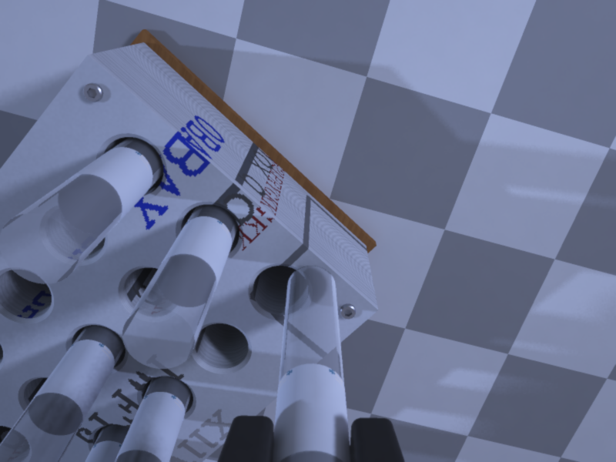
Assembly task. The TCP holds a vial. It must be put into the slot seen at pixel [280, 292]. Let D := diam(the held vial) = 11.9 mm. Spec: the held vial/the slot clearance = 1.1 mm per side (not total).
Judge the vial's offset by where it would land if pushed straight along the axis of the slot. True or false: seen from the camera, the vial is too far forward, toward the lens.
True
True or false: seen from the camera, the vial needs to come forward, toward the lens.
False
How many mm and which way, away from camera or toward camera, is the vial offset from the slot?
3.5 mm toward the camera.
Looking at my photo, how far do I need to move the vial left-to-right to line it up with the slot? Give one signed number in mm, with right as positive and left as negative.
-7.5 mm
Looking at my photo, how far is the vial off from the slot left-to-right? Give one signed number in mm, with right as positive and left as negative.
+7.5 mm
